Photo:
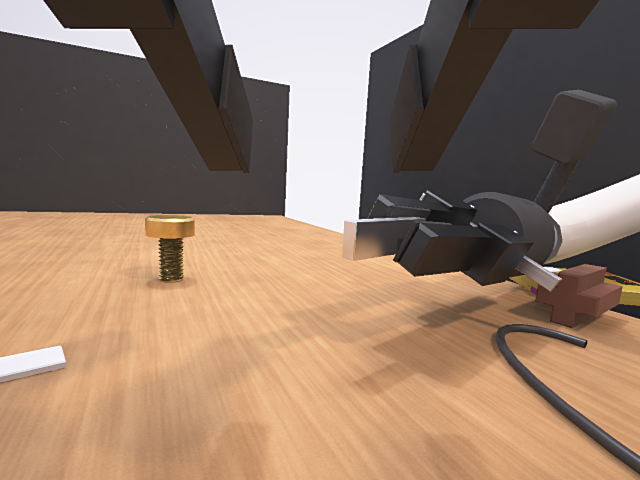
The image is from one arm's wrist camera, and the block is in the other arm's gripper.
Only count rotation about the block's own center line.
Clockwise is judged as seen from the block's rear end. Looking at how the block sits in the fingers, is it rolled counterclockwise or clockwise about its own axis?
clockwise
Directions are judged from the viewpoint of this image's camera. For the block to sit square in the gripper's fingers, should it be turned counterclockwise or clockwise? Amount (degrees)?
clockwise, 24 degrees
